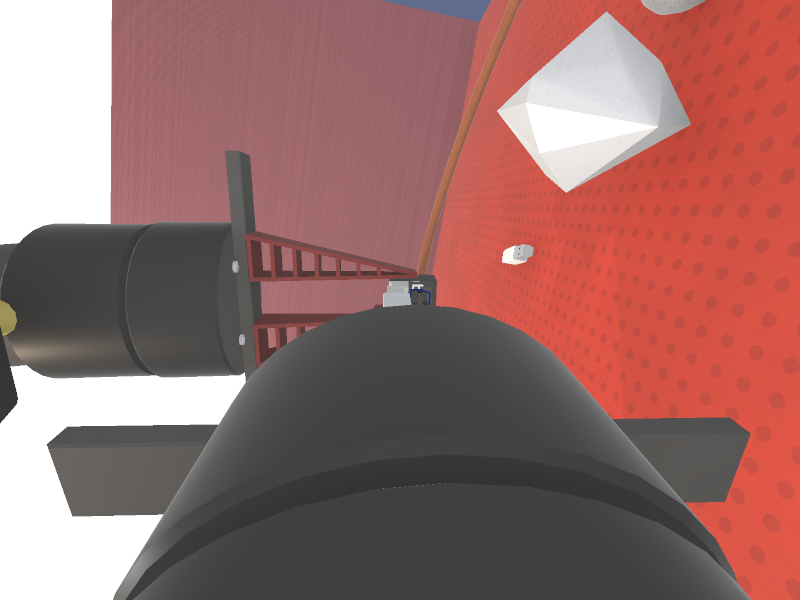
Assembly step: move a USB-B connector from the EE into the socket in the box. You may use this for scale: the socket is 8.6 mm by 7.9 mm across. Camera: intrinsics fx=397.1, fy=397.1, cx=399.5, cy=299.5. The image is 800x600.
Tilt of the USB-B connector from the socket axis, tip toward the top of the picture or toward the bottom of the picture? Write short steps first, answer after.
Tip at (395, 294)
10 mm back along its center line: (396, 302)
If it were straight, that would be at (394, 299)
The difference has a component of 2.4 px toward the bottom of the picture
At about 2.34 px/mm, that's 2.4 / 2.34 = 1.0 mm
Its back end leans asin(1.0 / 10) = 6° that way, so its tip points toward the top of the picture
=> Up

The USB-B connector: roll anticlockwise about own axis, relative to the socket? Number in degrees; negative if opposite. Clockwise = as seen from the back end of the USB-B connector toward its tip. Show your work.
Across its tip, its midline runs from (387, 294) to (403, 294)
Matched to the socket, that would run from (387, 294) to (403, 294)
So it's rolled about 0°
=> 0

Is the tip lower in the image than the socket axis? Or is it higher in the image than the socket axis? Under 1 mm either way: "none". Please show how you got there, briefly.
Tip at (395, 294), socket at (420, 300)
Gap along the axis ≈ 8.3 mm
Pushed straight in, it lands at (395, 290)
Its miss has a component of 10.0 px toward the top of the picture
Scale that way ≈ 2.11 px/mm
Offset = 10.0 / 2.11 = 4.7 mm
=> Higher
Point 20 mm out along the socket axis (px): (422, 311)
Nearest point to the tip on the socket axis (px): (420, 304)
